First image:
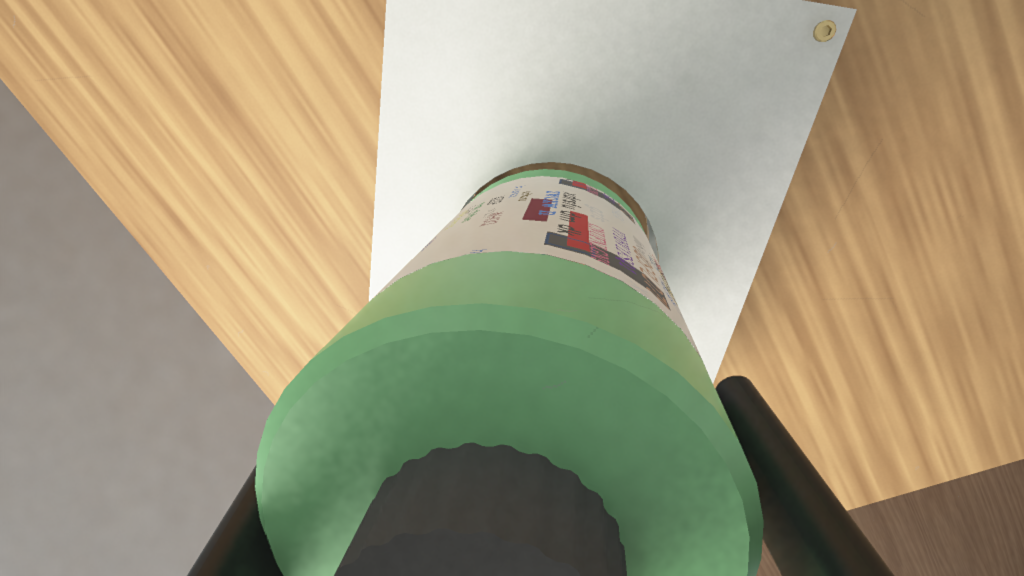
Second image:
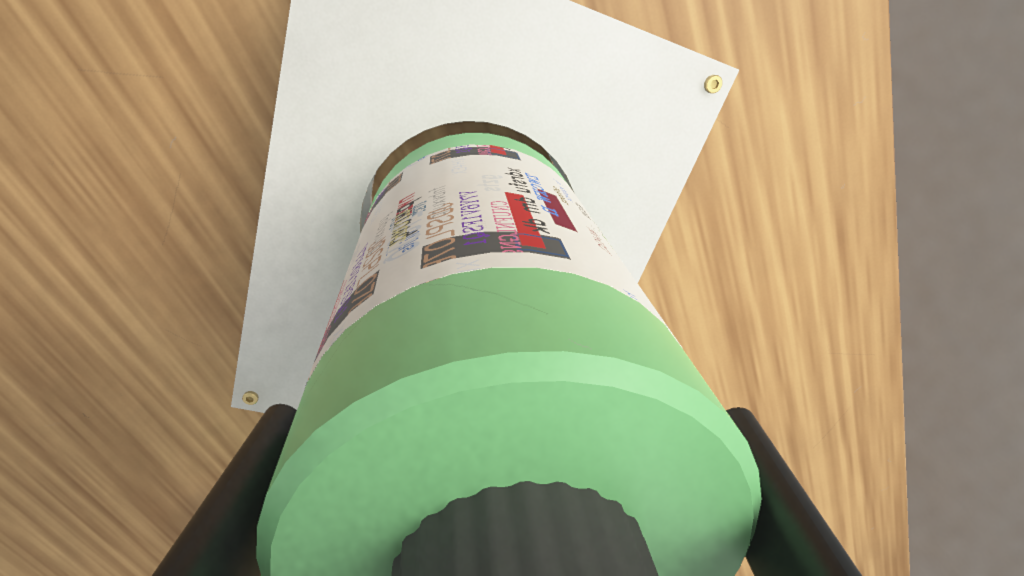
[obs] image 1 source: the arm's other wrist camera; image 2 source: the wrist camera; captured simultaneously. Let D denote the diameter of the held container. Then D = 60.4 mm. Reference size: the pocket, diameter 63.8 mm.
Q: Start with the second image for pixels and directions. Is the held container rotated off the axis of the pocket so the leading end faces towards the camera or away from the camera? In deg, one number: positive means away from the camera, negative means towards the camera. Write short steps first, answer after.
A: If it were straight, the held container would be seen about 20° from end-on
It's seen about 23° from end-on
Its tail end leans 23 - 20 = 3° away from the camera, so its leading end points towards the camera
So: -3
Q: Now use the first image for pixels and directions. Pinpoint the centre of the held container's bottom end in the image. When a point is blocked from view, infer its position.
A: [546, 272]
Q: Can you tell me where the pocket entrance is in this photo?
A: [549, 270]
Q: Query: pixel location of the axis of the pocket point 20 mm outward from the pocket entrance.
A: [545, 296]
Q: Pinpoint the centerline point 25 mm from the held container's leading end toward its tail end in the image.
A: [540, 303]
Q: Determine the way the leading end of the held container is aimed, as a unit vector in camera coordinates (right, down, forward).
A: [0.13, -0.36, 0.92]
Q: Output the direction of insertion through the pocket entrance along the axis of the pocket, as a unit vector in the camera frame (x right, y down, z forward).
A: [0.13, -0.39, 0.91]
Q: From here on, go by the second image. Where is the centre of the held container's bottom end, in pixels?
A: [475, 238]
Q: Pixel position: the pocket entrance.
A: [472, 234]
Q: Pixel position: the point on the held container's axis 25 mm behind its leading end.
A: [480, 277]
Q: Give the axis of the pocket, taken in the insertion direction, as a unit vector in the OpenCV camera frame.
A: [-0.11, -0.44, 0.89]
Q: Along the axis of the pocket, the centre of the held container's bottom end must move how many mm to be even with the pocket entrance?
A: 2.4 mm
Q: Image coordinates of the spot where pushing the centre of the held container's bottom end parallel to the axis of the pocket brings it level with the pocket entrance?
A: [474, 235]
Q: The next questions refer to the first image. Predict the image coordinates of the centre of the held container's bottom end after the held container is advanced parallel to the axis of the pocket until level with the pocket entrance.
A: [546, 269]
